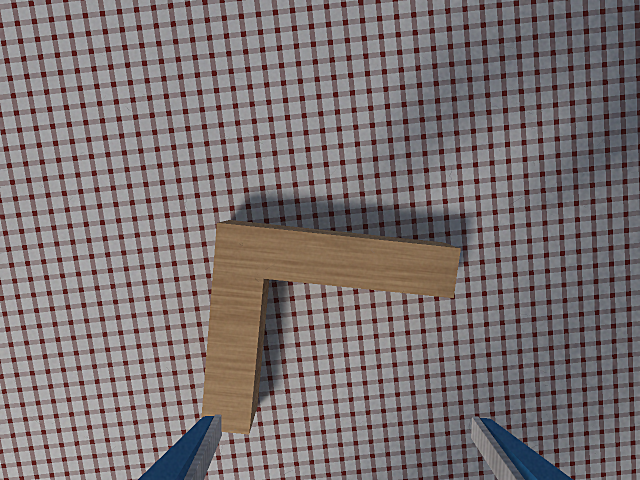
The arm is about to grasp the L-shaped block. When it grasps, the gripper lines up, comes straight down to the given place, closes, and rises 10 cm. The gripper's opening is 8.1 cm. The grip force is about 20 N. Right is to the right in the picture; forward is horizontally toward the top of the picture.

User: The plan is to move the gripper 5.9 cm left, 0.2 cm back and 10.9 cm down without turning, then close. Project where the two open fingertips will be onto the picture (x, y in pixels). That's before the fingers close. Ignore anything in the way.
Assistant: (168, 324) and (303, 325)

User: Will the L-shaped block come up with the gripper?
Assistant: Yes
